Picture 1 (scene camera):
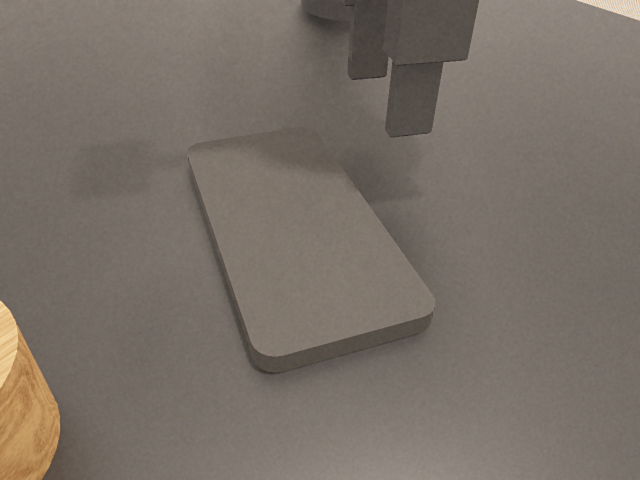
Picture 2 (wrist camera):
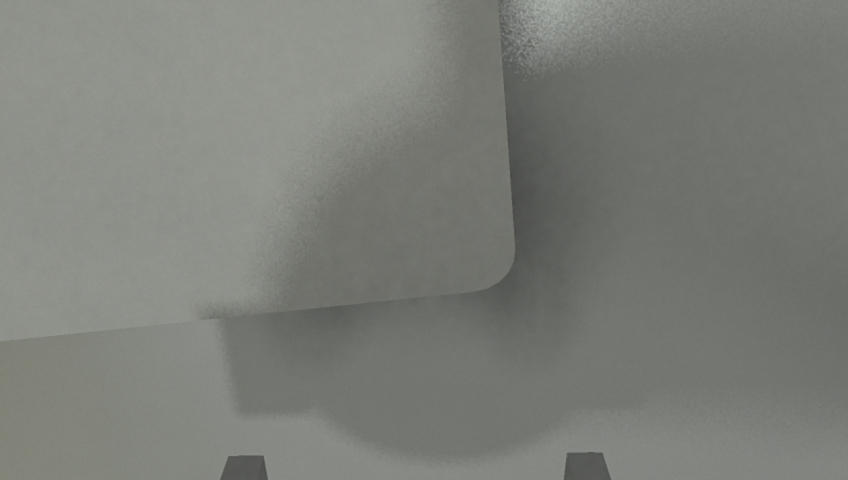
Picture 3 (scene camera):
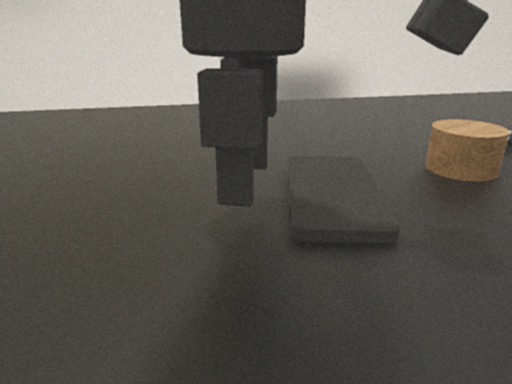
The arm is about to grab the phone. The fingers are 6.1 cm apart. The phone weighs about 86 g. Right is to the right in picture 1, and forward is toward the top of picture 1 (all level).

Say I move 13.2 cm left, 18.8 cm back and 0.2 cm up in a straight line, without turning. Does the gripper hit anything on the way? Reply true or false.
true
